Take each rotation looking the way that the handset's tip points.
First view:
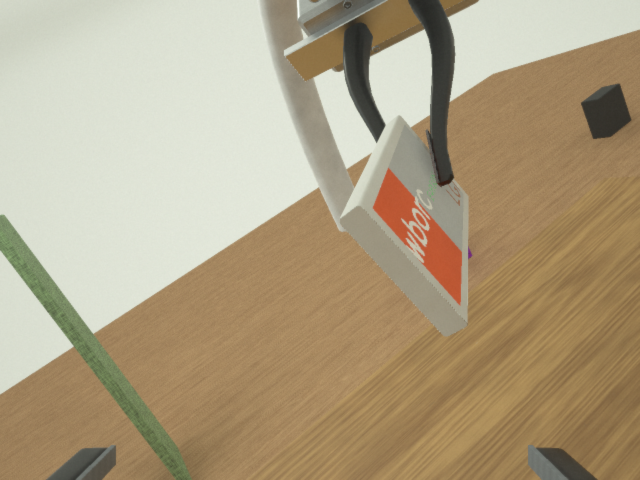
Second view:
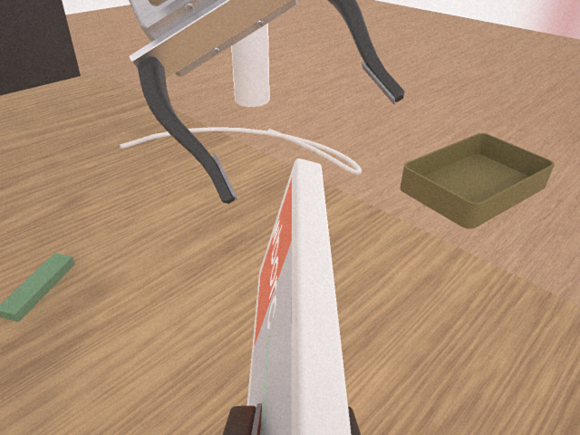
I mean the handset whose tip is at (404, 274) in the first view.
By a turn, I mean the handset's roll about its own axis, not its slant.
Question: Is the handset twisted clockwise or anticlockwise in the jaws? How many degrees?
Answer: 16 degrees clockwise
